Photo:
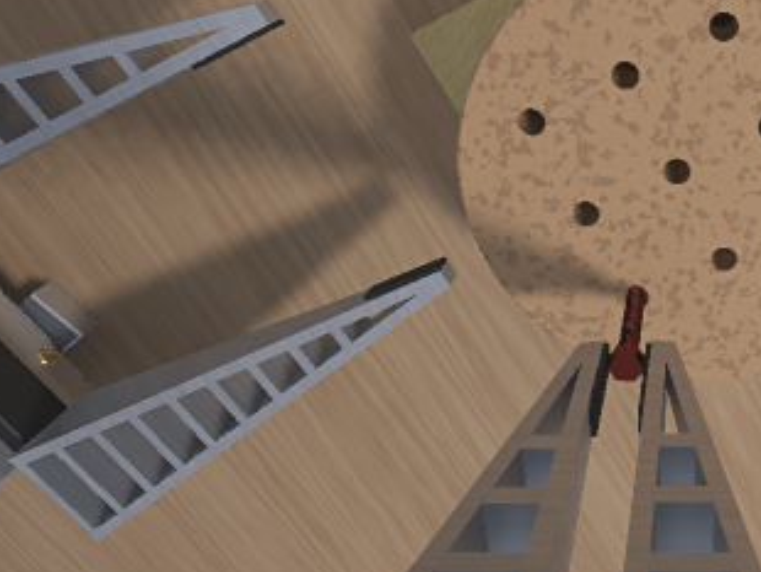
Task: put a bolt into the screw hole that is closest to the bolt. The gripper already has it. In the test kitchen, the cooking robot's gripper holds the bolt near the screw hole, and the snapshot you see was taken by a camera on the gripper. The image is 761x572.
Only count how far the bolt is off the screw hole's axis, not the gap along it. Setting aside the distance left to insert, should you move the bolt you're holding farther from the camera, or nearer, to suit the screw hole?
Farther
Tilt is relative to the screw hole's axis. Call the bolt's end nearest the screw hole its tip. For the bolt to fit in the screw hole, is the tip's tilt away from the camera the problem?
No
